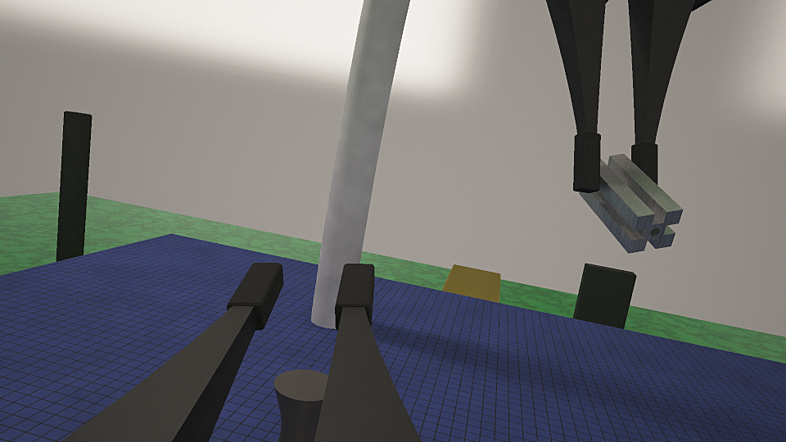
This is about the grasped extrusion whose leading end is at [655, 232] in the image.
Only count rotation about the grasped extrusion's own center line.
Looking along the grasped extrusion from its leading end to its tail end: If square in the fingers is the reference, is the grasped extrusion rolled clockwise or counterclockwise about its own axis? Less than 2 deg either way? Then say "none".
Counterclockwise

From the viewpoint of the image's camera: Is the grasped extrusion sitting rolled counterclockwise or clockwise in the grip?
Counterclockwise

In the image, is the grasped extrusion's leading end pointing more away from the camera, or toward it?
Toward

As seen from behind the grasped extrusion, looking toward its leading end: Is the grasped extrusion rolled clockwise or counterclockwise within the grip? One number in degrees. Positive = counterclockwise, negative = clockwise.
-18

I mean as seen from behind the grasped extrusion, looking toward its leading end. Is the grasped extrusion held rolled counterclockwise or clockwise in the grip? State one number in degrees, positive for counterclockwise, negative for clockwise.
-18
